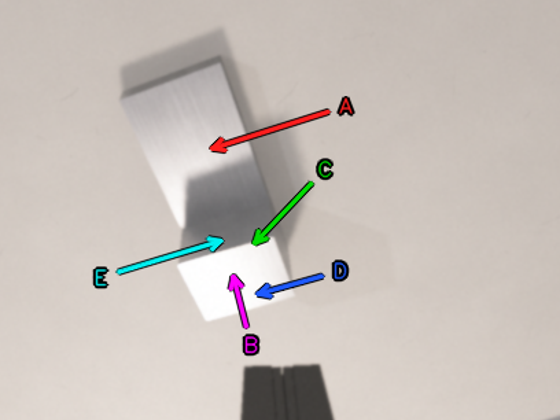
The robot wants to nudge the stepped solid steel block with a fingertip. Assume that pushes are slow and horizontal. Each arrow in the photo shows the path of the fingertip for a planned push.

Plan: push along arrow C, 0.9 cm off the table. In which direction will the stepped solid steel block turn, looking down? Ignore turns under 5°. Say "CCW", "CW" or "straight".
CW
